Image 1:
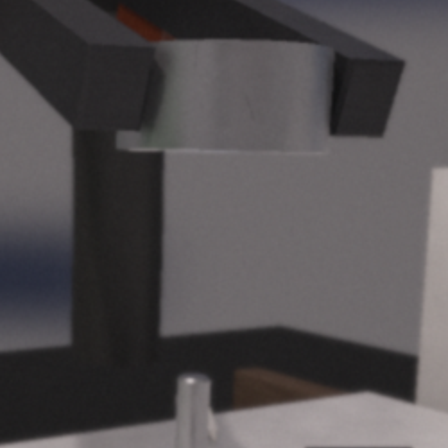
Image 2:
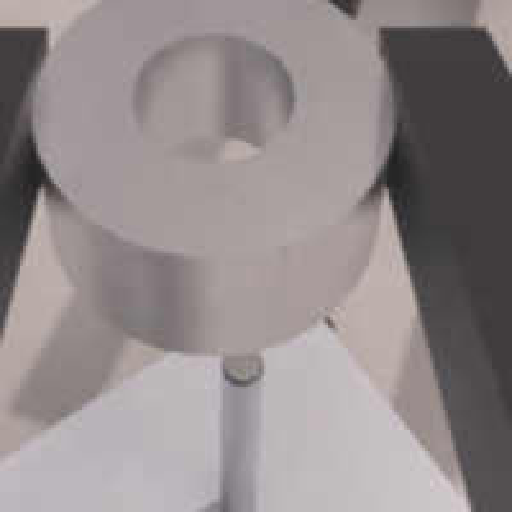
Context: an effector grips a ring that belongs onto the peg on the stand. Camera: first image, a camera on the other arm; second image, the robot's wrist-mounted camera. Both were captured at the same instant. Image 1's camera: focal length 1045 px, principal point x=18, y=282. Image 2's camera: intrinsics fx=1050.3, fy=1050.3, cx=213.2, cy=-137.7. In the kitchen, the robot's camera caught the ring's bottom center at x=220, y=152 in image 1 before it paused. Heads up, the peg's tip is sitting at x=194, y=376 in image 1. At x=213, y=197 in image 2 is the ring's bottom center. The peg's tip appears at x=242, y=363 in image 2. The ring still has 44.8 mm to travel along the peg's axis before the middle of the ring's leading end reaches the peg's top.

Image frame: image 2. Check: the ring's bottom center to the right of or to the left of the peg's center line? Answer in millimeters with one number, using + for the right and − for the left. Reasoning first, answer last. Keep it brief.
Bottom at x=213, y=197, peg at x=242, y=363
Gap along the axis ≈ 44.8 mm
Pushed straight on, it lands at x=213, y=372
Its miss has a component of 28.5 px to the left
Scale that way ≈ 6.59 px/mm
Offset = 28.5 / 6.59 = 4.3 mm
Final answer: -4.3
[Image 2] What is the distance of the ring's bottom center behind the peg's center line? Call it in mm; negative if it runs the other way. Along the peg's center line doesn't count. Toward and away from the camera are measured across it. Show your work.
Image 2: bottom at x=213, y=197, peg at x=242, y=363
Image 1: bottom at x=220, y=152, peg at x=194, y=376
Let g be the gap along the axis, d the offset away from image 2's camera, and s the offset to the right in image 2
s ≈ -4.3 mm
In image 2 it looks 18.6 mm out along the axis: 0.45 g + 0.89 d + 0.02 s = 18.6
In image 1 it looks 44.5 mm out along the axis: 0.98 g - 0.19 d - 0.1 s = 44.5
Solving: g = 44.7 mm, d = -1.6 mm
Final answer: -1.6
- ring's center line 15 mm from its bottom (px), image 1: x=223, y=74
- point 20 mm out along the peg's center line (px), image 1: x=198, y=277
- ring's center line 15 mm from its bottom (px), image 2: x=213, y=120
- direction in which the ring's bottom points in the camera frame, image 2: [0.00, 0.79, 0.61]
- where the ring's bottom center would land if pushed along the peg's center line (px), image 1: x=209, y=373
